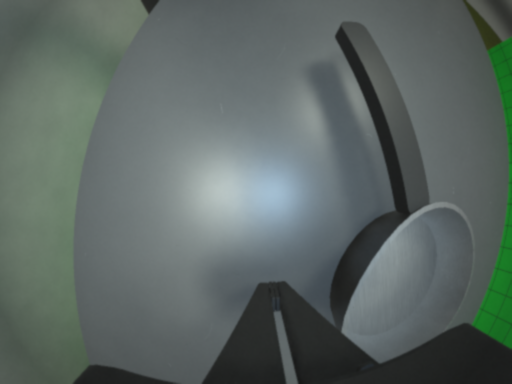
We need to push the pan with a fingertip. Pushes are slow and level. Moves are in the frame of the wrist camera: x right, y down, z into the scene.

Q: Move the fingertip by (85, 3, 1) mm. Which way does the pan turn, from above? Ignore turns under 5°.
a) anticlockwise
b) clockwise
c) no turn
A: c
